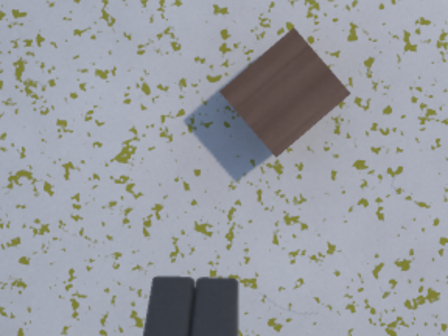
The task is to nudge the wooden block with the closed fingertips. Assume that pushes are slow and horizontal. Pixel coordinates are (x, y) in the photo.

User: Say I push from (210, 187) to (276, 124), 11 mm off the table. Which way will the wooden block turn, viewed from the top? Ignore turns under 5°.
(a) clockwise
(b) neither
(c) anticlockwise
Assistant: c
